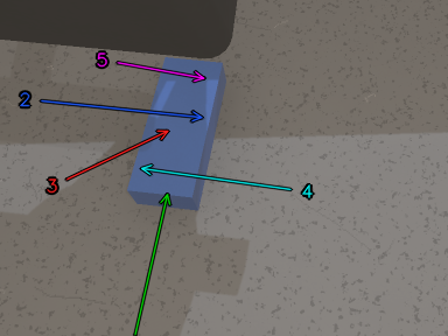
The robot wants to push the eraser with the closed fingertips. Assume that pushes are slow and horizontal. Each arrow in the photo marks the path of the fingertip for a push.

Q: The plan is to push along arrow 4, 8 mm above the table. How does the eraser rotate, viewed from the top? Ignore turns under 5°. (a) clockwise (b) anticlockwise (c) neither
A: a
